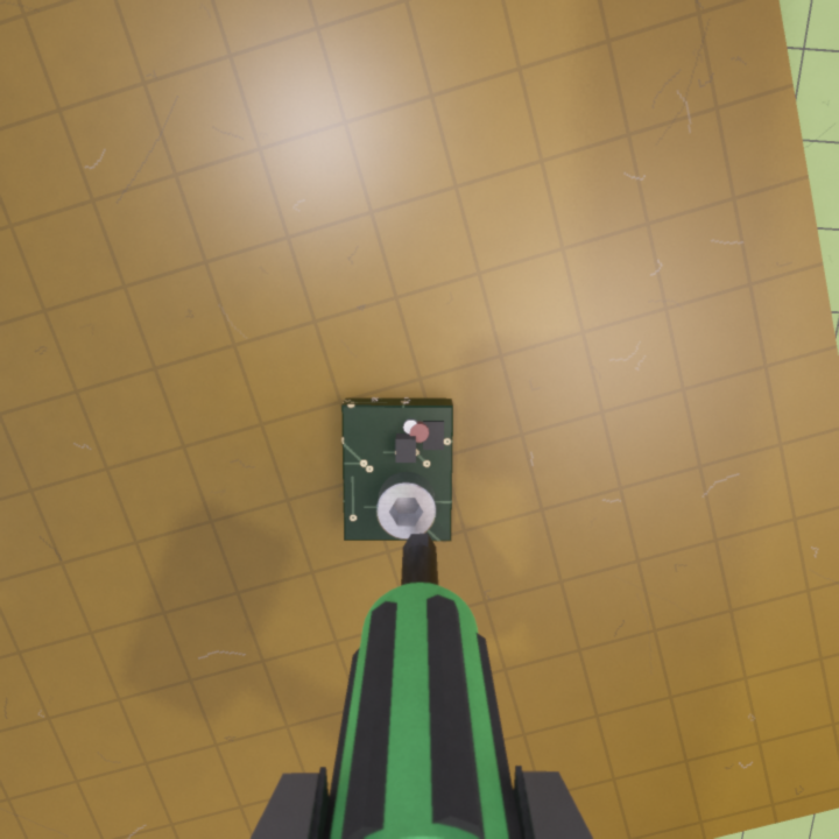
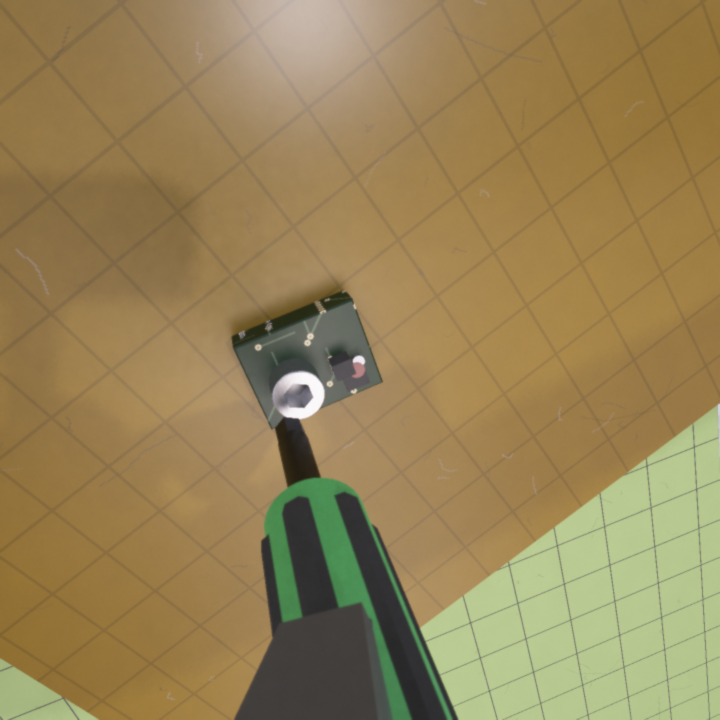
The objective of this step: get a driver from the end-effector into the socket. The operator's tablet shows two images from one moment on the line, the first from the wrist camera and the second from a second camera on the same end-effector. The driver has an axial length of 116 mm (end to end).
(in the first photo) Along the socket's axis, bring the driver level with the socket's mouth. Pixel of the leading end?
(419, 532)

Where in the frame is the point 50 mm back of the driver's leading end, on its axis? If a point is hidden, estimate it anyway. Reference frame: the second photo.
(316, 527)

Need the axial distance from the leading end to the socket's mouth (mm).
10 mm

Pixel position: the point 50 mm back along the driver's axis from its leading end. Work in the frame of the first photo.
(420, 641)

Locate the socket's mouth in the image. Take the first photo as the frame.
(406, 511)

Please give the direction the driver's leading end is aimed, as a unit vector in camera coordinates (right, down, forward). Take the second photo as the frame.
[-0.23, -0.35, 0.91]

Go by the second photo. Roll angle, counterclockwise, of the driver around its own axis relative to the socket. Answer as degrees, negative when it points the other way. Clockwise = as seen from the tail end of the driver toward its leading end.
1

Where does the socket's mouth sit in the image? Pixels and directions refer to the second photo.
(298, 396)

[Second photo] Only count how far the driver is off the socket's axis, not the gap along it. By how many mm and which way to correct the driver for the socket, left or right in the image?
6 mm right

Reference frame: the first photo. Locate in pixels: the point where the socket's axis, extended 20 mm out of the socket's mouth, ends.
(404, 538)

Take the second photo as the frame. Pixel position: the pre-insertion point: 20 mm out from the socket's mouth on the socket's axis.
(308, 424)

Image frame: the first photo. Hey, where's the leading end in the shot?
(419, 546)

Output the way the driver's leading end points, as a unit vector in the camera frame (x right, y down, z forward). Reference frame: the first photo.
[0.00, -0.21, 0.98]

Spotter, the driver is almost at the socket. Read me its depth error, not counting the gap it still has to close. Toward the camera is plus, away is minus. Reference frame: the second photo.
-4 mm

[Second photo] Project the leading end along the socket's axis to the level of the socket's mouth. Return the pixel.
(285, 413)

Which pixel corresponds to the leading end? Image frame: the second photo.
(289, 427)
